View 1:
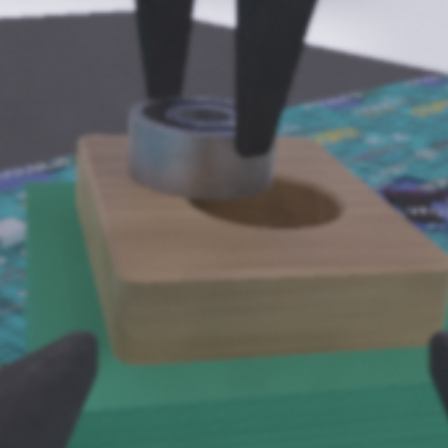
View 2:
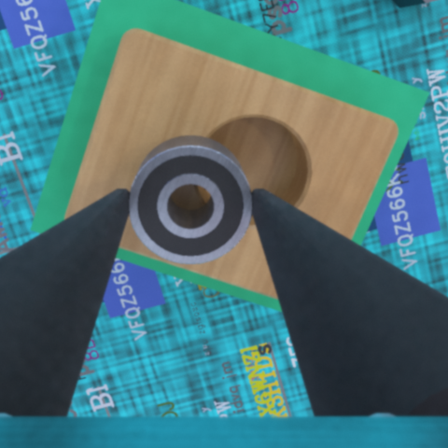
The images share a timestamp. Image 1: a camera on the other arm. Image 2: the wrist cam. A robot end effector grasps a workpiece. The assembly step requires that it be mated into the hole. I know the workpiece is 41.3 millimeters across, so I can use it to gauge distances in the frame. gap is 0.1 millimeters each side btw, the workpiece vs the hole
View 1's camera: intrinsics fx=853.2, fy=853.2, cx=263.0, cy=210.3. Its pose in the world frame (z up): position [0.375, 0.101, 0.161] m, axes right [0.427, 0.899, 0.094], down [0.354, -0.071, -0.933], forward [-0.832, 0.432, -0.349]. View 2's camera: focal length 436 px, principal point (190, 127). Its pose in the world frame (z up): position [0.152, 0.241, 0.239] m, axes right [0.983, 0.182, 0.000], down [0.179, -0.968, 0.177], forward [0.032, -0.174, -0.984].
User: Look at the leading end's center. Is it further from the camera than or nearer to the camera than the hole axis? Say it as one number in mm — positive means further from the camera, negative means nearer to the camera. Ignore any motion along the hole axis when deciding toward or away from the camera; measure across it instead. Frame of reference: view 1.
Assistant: +14.9
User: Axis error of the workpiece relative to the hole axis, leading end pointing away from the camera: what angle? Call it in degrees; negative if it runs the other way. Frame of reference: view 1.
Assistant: 0
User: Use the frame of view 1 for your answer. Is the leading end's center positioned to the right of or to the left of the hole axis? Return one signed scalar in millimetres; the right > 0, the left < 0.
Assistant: -18.3
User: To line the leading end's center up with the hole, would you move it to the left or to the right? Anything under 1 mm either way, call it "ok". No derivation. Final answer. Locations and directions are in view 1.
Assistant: right
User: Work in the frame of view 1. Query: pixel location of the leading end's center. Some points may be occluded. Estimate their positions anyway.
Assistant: (200, 174)
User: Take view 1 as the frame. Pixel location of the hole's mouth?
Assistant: (265, 198)
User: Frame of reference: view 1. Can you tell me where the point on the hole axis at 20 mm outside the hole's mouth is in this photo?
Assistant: (272, 126)
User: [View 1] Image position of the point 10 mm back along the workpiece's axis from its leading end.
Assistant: (203, 141)
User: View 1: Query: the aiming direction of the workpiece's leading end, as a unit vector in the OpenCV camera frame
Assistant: [-0.09, 0.93, 0.35]
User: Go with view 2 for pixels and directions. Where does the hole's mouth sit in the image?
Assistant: (252, 173)
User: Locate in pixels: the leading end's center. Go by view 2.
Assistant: (190, 189)
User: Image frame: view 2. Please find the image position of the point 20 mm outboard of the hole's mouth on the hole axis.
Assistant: (260, 190)
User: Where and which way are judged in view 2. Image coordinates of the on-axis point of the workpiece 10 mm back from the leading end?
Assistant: (190, 198)
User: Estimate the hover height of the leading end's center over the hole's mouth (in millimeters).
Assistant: 0.1 mm
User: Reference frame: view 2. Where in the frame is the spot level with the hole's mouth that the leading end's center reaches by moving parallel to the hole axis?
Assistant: (190, 189)
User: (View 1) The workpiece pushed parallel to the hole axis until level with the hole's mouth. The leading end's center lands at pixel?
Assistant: (200, 175)
